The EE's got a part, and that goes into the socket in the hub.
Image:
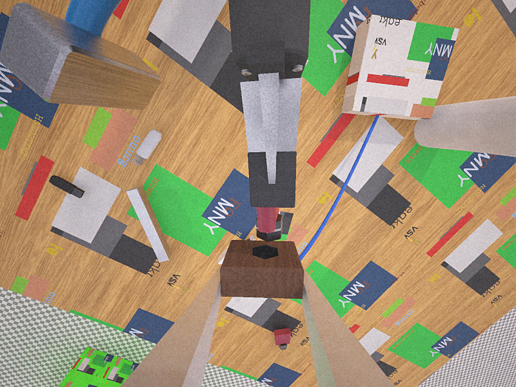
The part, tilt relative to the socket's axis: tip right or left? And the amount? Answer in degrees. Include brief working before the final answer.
Tip at [269, 234]
20 mm back along its center line: [269, 209]
If it were straight, that would be at [270, 207]
The difference has a component of 1.3 px left
At about 1.46 px/mm, that's 1.3 / 1.46 = 0.9 mm
Its back end leans asin(0.9 / 20) = 3° that way, so its tip points right
Answer: right, 3°
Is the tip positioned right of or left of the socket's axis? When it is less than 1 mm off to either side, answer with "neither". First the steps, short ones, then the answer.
Tip at [269, 234], socket at [265, 251]
Gap along the axis ≈ 14.5 mm
Pushed straight in, it lands at [269, 253]
Its miss has a component of 4.1 px right
Scale that way ≈ 1.36 px/mm
Offset = 4.1 / 1.36 = 3.0 mm
Answer: right
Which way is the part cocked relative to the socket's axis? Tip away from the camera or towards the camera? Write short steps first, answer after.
If it were straight, the part would be seen about 66° from end-on
It's seen about 59° from end-on
Its back end leans 66 - 59 = 7° towards the camera, so its tip points away from the camera
Answer: away
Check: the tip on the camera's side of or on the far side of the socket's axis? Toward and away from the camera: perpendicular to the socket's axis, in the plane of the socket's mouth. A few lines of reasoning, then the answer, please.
Tip at [269, 234], socket at [265, 251]
Gap along the axis ≈ 14.5 mm
Pushed straight in, it lands at [269, 253]
Its miss has a component of 1.9 px towards the camera
Scale that way ≈ 0.68 px/mm
Offset = 1.9 / 0.68 = 2.8 mm
Answer: camera's side
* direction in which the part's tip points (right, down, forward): [0.04, 0.95, 0.32]
